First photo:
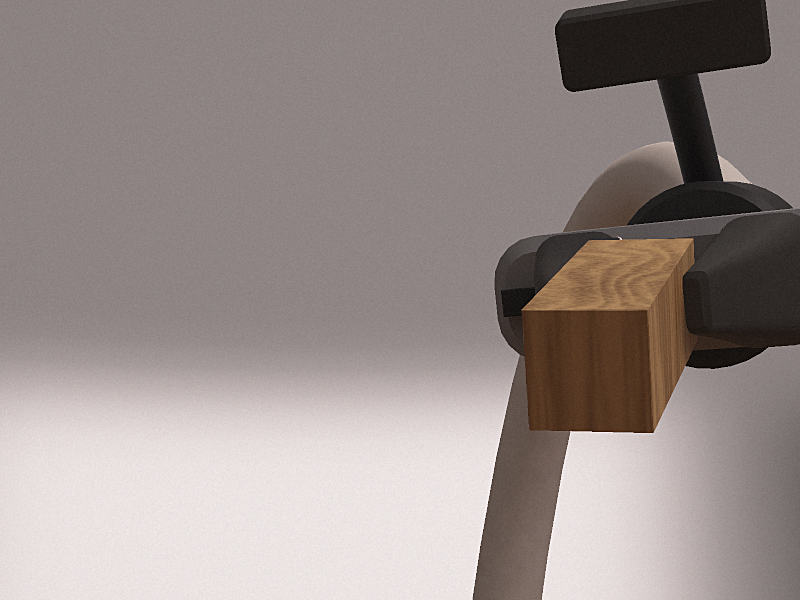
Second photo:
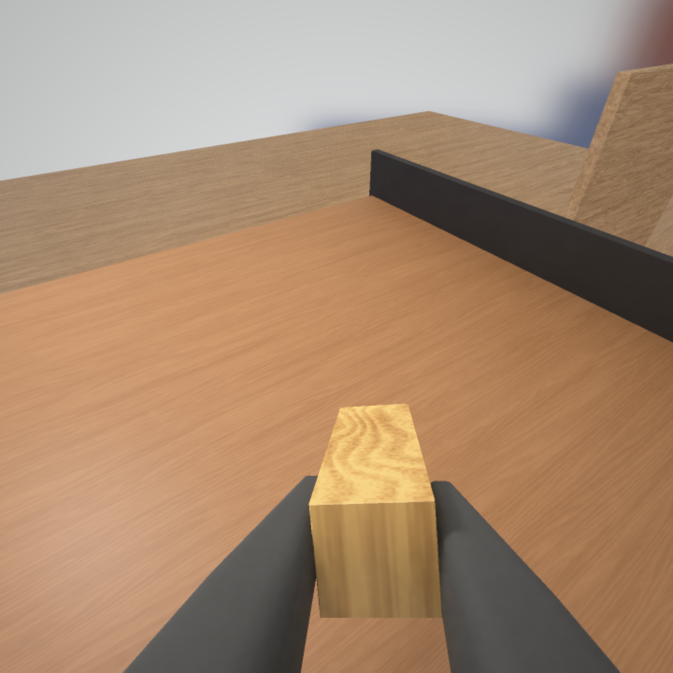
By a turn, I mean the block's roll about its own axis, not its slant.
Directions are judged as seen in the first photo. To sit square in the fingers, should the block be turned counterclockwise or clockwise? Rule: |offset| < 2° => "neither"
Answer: counterclockwise
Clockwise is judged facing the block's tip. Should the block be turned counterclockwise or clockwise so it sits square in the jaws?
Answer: counterclockwise
